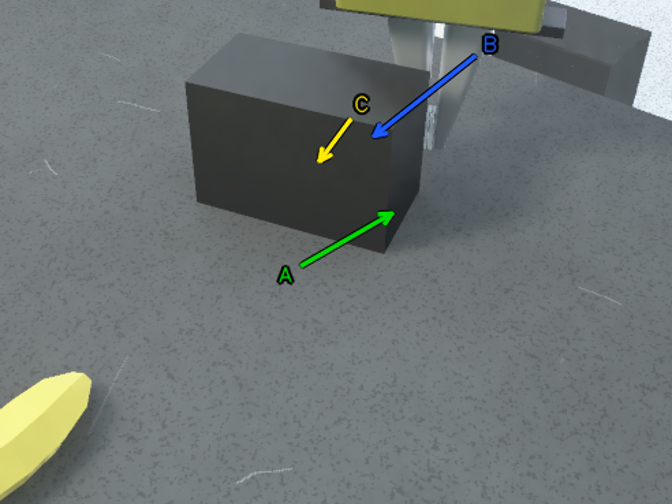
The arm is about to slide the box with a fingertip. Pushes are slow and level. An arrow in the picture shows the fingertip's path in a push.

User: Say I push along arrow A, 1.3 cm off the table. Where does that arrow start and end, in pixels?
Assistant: From [302, 265] to [391, 213]

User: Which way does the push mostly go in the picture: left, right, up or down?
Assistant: right

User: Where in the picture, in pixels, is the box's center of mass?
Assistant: [309, 139]

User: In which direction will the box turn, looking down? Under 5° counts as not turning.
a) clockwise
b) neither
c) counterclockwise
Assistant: c
